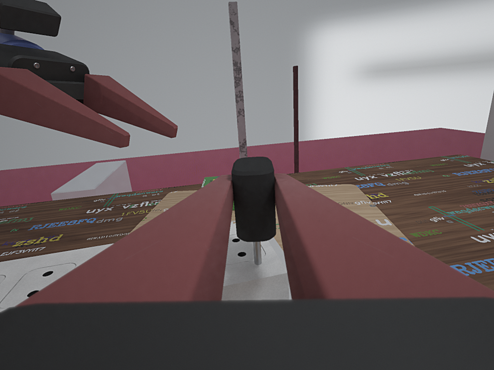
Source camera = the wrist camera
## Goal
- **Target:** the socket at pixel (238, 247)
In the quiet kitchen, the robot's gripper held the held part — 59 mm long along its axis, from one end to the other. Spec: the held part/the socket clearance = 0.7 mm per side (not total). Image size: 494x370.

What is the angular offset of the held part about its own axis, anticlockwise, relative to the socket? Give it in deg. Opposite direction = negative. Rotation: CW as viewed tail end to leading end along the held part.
-14

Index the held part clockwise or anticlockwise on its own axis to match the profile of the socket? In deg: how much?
Anticlockwise, 14°

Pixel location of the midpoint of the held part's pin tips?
(257, 254)

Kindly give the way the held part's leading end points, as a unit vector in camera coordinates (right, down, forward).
[0.06, 0.95, 0.31]

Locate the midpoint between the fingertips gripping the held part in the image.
(253, 182)

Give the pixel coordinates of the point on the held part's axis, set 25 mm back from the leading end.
(255, 218)

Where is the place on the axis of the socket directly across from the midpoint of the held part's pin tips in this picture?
(238, 243)

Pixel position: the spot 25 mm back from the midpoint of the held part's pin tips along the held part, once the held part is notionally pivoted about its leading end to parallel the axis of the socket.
(255, 218)

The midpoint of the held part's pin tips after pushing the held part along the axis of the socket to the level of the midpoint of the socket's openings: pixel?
(258, 257)

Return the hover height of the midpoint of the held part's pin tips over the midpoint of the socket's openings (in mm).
2.3 mm

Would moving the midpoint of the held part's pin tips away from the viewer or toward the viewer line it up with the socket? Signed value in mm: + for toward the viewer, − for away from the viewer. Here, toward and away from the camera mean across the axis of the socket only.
-14.8
